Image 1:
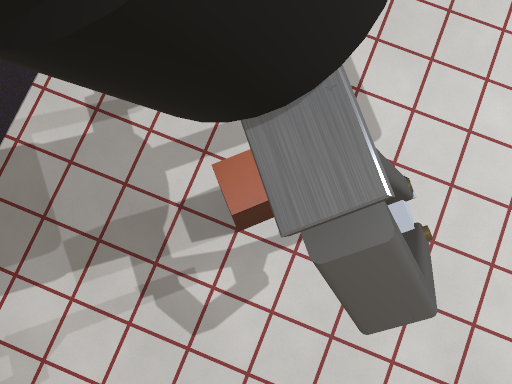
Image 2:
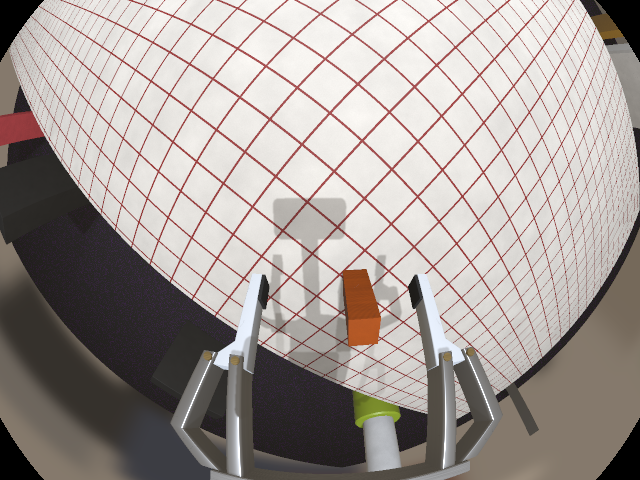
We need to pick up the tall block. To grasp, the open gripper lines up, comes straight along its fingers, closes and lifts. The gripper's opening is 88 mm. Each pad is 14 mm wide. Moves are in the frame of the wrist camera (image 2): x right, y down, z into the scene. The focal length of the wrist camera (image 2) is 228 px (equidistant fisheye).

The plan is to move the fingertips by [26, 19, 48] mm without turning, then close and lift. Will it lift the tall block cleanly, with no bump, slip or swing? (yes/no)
yes

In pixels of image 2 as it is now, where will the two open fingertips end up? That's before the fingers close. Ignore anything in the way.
[313, 293] and [416, 291]

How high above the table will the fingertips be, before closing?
43 mm

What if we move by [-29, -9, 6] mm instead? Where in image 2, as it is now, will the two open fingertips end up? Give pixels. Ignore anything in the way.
[228, 264] and [364, 266]

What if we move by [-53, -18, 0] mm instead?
[192, 250] and [326, 253]

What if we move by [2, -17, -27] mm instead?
[258, 256] and [435, 256]

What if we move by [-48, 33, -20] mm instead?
[188, 333] and [334, 347]

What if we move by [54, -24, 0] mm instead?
[357, 240] and [478, 241]

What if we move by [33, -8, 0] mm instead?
[322, 268] and [455, 266]

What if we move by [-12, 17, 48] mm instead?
[267, 290] and [374, 291]
